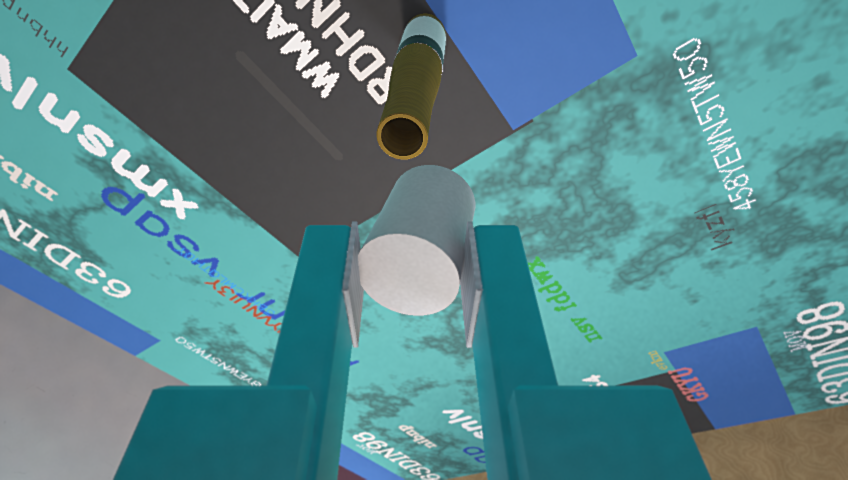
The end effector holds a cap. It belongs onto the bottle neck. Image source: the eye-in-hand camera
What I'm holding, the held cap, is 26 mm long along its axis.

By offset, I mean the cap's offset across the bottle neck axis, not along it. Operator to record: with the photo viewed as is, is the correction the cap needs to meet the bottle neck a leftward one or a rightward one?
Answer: Leftward
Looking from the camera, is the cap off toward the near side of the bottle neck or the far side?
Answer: Far side
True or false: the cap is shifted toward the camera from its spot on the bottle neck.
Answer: False
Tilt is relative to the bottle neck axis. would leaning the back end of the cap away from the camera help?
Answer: yes
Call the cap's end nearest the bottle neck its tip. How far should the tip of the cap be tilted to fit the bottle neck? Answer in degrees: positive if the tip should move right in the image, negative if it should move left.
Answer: -8.0°
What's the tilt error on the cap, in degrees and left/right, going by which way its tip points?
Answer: 8.0° right
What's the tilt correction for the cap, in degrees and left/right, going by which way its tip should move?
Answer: 8.0° left
